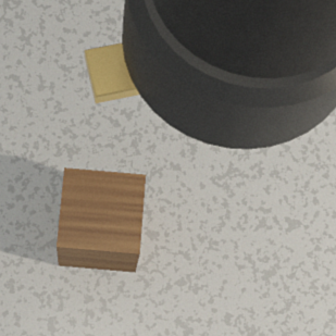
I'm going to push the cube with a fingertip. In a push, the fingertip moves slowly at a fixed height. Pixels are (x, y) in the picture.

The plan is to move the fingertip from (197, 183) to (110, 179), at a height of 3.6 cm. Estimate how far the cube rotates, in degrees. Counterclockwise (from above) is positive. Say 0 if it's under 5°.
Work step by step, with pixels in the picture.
In the picture, it goes mostly left.
The center of mass is at (100, 221). Projected to the push's height, it's at (101, 214).
The push's line passes above the center of mass.
Pushing left, above the center of mass, turns it counterclockwise.
Answer: 38
